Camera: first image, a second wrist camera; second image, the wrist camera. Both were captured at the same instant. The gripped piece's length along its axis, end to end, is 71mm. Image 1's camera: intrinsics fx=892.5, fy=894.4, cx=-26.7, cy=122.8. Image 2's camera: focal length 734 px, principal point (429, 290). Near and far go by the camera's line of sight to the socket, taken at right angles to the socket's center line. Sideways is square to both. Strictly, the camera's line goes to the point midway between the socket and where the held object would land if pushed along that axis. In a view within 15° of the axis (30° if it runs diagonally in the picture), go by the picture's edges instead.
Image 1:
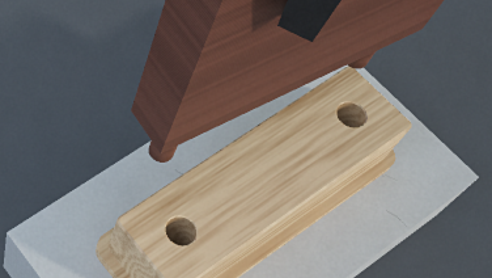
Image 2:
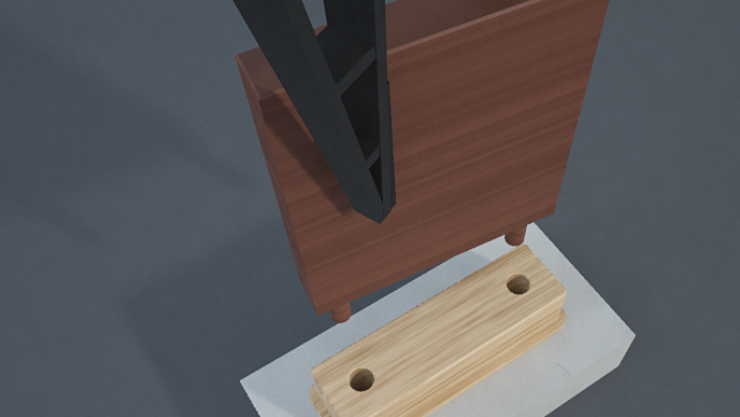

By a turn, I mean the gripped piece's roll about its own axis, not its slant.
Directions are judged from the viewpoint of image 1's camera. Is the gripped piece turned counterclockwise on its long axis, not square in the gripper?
no

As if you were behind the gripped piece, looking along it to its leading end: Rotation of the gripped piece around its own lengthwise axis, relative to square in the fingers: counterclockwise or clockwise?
clockwise

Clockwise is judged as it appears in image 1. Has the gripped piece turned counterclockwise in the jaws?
no
